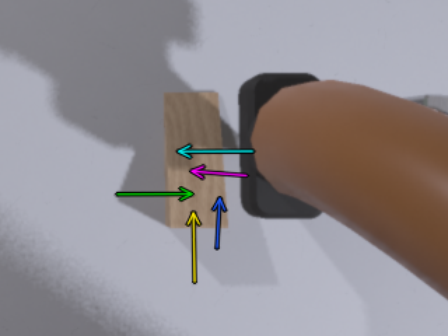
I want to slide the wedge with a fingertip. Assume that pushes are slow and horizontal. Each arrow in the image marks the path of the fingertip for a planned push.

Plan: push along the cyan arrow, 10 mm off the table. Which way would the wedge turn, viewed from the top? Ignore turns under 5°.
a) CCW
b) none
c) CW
a
